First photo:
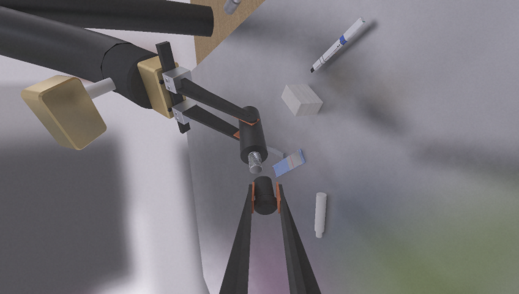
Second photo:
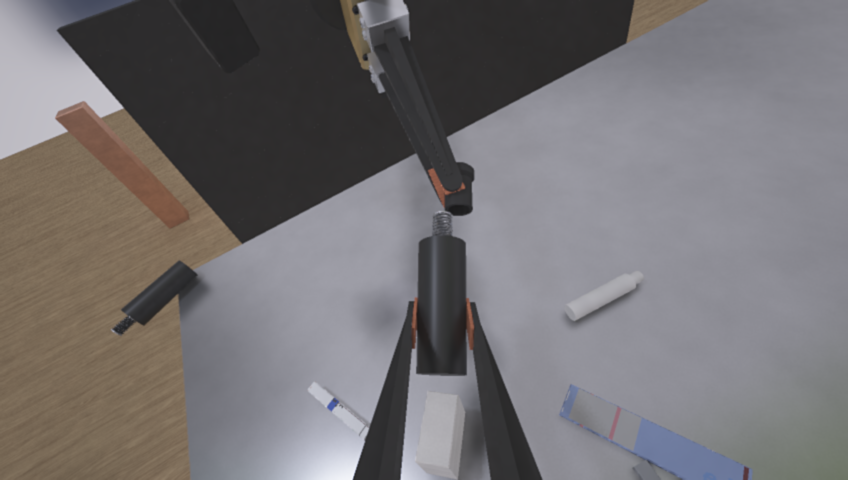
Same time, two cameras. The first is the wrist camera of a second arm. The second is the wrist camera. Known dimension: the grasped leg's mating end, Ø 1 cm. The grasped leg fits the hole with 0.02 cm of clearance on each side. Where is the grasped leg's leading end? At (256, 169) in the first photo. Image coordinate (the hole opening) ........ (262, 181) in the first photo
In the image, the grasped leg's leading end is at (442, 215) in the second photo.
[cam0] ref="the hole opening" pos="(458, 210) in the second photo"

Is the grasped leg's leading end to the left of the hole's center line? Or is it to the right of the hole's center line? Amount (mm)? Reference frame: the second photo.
8.0 mm left
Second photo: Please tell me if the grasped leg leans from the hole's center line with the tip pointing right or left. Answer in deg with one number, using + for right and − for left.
+0.3
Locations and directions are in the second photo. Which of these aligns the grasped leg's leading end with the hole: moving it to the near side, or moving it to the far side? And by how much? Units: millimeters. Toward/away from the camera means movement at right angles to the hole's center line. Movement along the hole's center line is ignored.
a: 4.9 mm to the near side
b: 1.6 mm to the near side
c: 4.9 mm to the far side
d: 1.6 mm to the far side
c
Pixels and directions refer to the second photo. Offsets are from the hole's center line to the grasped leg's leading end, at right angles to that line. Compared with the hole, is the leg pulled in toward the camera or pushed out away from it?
Pulled in
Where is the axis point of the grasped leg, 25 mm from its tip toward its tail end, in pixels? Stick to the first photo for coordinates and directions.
(253, 147)
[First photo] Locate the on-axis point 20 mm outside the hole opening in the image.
(259, 162)
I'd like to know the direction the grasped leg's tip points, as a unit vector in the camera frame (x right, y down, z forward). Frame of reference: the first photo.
[0.10, 0.68, -0.73]
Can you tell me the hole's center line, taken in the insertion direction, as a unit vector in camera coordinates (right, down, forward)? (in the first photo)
[0.10, 0.67, -0.73]
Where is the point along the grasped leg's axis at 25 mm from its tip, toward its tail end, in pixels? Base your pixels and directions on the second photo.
(442, 264)
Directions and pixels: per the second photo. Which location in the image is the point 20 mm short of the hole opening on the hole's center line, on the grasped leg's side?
(459, 247)
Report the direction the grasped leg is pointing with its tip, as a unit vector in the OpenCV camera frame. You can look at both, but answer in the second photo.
[0.03, -0.92, 0.39]
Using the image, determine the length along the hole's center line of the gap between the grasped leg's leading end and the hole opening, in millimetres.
5.3
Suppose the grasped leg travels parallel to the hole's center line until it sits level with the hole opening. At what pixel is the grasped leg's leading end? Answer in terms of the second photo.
(442, 205)
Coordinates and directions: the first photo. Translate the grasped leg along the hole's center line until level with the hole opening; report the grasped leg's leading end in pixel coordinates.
(256, 175)
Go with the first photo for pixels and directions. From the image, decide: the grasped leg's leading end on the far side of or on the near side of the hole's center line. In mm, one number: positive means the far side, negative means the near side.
-8.6
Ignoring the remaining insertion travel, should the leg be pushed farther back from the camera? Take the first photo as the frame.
Yes.
